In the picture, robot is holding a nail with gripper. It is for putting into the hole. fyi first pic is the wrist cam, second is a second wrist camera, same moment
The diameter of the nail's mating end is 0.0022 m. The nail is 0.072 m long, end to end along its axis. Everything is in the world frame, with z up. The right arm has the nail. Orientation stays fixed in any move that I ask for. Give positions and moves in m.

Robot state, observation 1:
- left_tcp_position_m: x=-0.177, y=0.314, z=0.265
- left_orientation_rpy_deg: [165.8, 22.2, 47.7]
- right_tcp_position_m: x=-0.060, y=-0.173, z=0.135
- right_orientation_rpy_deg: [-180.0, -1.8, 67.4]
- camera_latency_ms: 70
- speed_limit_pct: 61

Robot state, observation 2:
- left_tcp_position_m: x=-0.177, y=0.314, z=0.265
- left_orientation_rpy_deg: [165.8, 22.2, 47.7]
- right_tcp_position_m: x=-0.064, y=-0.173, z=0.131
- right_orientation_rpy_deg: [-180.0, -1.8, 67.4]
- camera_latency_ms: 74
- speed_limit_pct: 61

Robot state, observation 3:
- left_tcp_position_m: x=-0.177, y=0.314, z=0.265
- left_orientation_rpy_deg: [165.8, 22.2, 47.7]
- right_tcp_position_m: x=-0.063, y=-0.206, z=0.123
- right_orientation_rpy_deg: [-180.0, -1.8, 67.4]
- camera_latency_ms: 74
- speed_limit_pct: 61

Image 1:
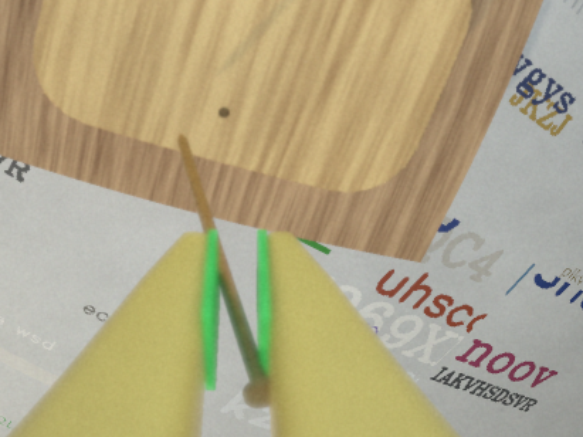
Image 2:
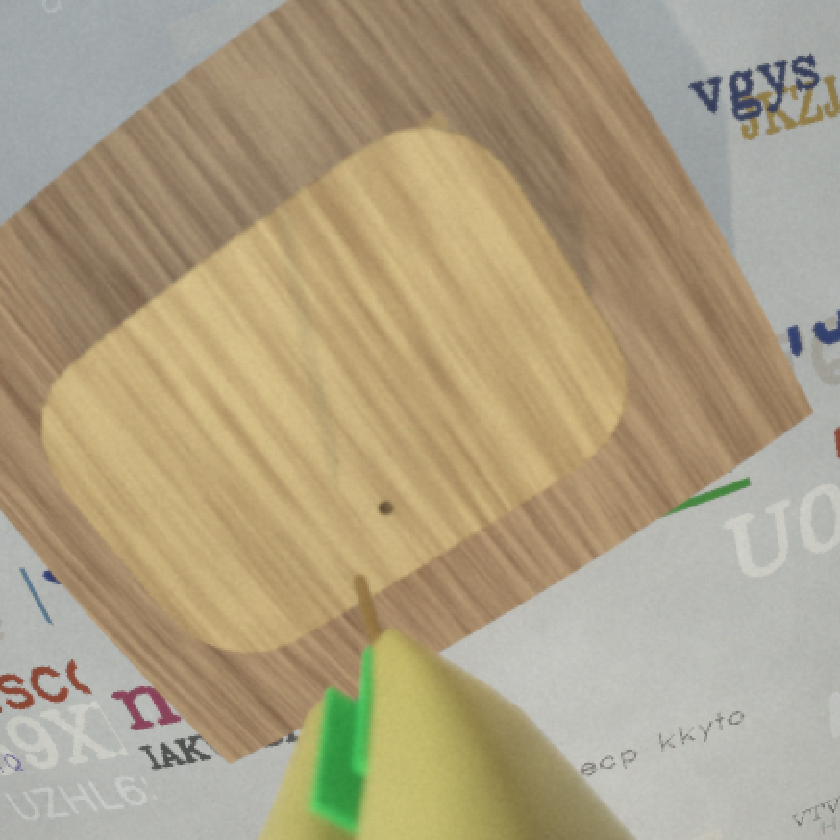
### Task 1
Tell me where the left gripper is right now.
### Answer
x=-0.177, y=0.314, z=0.265
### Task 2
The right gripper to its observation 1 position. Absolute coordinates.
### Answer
x=-0.060, y=-0.173, z=0.135
